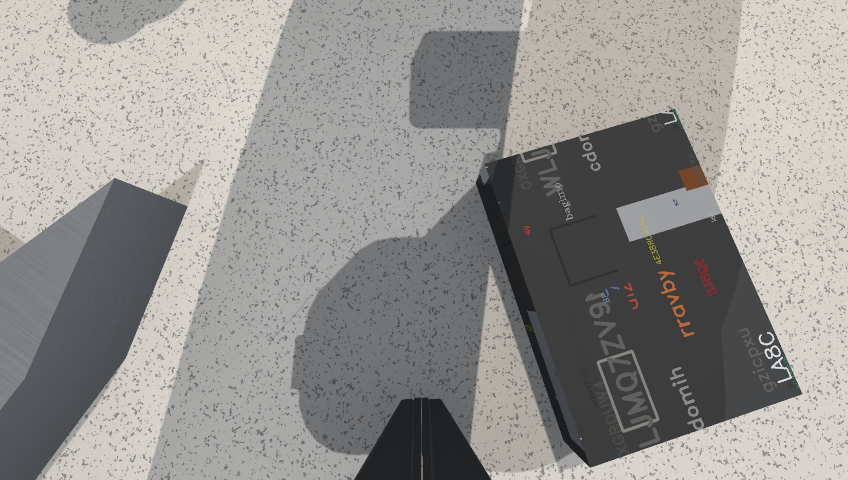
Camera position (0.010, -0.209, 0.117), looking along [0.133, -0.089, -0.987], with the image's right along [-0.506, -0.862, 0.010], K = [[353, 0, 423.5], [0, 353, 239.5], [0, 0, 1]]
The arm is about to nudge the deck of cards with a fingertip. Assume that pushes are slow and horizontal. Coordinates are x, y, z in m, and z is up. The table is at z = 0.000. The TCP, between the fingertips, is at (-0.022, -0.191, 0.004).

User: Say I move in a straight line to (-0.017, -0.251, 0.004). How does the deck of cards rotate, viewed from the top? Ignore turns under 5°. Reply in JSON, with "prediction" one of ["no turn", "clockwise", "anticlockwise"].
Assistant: {"prediction": "no turn"}

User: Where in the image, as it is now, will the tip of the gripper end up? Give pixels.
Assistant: (577, 301)

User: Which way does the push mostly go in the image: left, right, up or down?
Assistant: right

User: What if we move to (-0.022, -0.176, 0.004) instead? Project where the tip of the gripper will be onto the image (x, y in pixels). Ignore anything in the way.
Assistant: (375, 448)

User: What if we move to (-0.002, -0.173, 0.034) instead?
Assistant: (306, 429)
